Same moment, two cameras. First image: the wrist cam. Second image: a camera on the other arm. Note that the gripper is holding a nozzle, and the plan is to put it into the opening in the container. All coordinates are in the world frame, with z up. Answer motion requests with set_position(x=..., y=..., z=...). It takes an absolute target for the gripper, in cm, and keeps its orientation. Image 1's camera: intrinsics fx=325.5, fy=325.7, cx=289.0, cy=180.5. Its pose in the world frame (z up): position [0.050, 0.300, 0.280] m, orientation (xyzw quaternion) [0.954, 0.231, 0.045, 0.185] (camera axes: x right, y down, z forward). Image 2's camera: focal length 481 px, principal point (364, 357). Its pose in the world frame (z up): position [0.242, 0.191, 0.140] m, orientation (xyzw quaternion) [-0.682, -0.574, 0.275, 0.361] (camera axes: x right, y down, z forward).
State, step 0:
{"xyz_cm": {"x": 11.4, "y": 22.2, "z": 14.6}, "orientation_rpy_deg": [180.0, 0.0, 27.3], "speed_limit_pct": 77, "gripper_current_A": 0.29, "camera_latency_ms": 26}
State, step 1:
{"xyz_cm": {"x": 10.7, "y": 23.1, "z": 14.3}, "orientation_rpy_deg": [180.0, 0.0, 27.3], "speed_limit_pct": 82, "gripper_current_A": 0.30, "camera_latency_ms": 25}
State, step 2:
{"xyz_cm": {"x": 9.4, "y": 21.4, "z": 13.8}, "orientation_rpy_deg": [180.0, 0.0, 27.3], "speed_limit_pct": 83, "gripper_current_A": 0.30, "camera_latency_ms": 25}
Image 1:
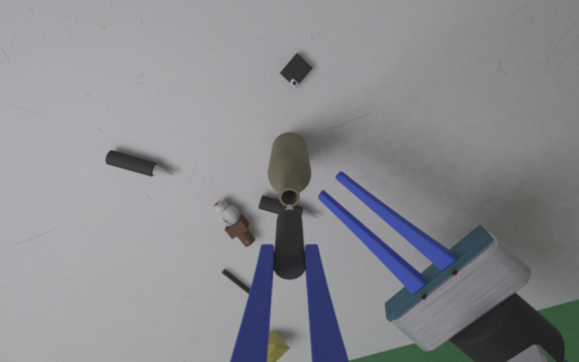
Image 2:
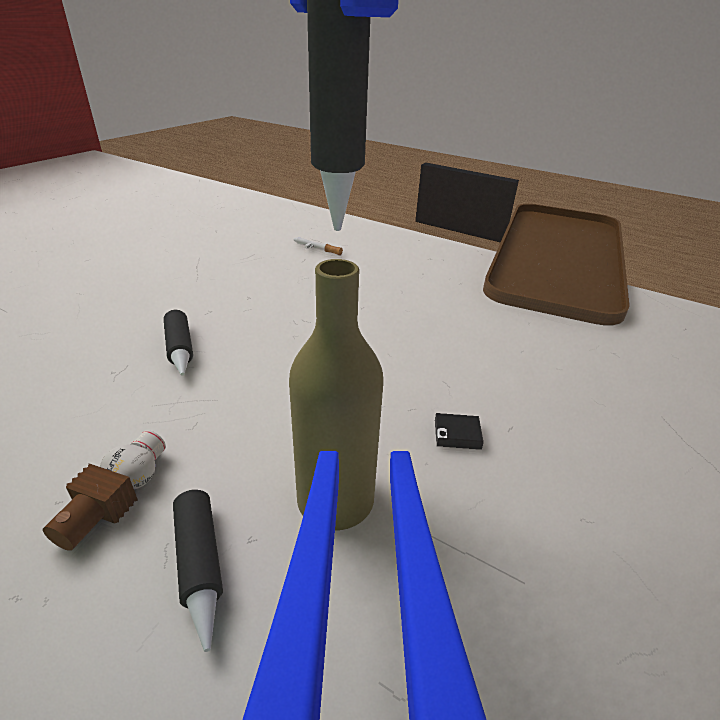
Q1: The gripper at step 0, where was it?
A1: {"x": 11.4, "y": 22.2, "z": 14.6}
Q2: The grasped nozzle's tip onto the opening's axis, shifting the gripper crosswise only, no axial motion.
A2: set_position(x=9.4, y=21.4, z=13.8)
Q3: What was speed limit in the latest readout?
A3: 83%
